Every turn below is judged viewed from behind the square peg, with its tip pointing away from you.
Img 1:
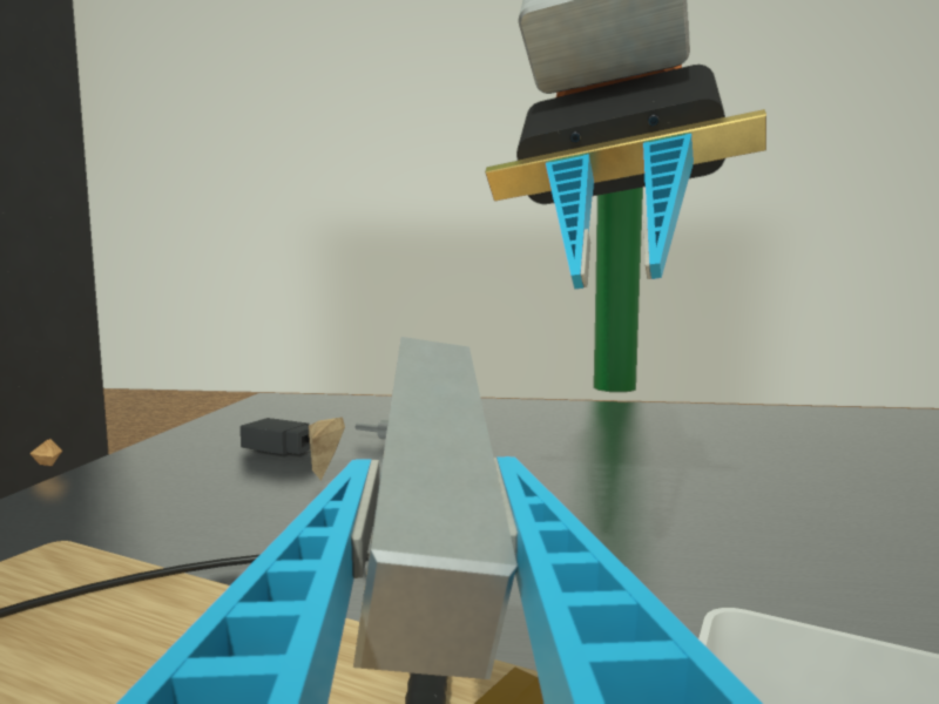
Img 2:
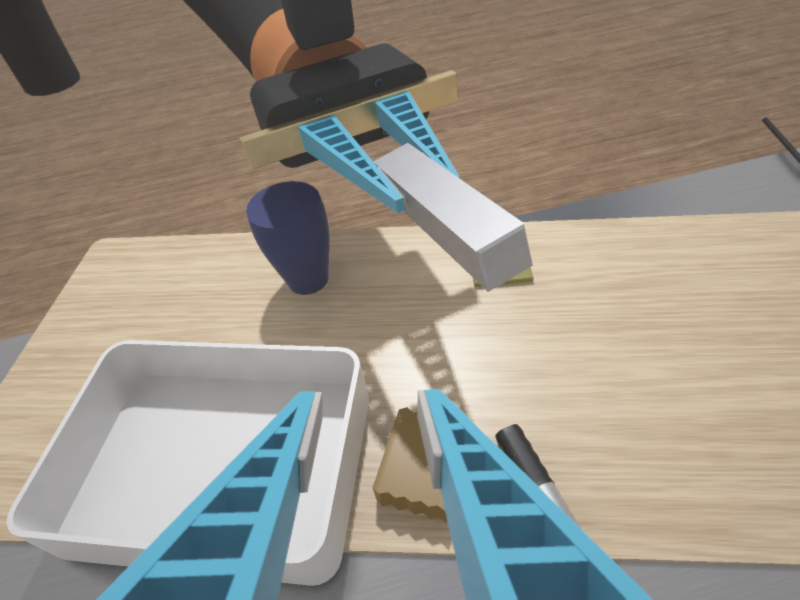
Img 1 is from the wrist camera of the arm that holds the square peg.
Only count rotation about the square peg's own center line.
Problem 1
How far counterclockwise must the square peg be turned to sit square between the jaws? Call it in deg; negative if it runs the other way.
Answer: 10
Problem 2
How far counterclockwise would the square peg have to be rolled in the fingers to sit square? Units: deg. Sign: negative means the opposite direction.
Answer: 10
